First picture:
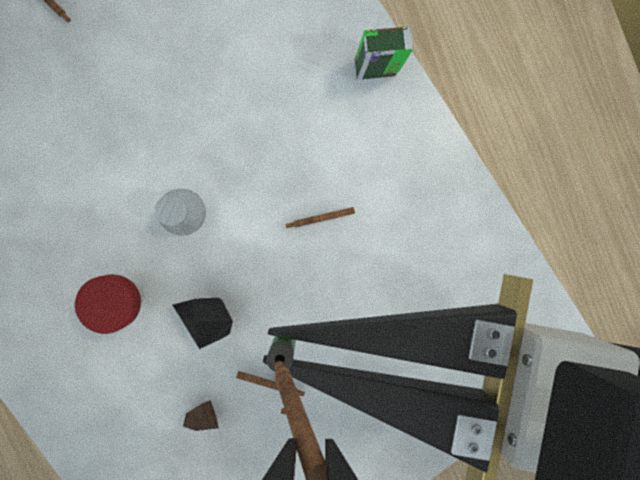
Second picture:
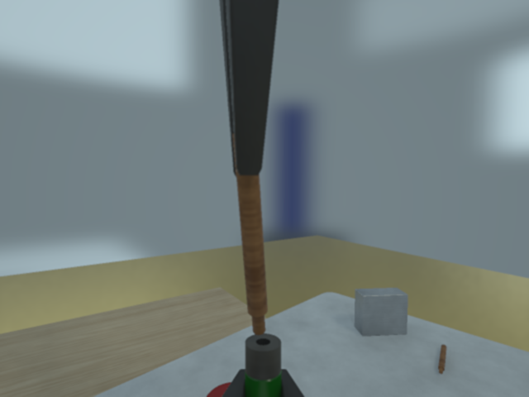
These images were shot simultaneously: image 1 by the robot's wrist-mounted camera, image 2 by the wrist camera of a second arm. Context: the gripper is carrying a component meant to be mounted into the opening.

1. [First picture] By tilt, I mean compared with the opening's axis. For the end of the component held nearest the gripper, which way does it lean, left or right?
right
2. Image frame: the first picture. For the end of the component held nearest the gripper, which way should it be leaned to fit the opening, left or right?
left
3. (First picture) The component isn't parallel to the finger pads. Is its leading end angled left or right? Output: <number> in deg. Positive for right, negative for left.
-15
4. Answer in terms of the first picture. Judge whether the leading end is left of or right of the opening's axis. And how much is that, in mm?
0.4 mm right
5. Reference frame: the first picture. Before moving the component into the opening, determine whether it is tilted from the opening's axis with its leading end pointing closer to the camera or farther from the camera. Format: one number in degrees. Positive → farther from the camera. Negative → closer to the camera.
-2
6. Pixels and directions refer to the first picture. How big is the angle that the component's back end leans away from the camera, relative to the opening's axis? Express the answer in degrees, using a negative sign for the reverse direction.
2
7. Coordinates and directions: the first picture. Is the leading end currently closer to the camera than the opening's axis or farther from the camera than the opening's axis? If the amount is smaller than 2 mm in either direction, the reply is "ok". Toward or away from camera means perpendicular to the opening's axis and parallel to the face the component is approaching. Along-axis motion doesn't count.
ok
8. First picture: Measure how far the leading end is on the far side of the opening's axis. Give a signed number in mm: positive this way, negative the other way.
1.2
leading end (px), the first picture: (279, 365)
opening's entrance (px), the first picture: (279, 359)
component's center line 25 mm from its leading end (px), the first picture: (291, 400)
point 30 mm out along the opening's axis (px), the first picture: (270, 392)
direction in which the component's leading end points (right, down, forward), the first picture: [-0.27, -0.12, 0.96]
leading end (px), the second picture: (259, 330)
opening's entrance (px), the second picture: (263, 341)
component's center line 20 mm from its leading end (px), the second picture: (254, 270)
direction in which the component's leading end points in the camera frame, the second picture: [0.06, 0.96, 0.27]
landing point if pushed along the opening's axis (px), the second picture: (259, 342)
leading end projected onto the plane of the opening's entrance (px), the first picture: (279, 362)
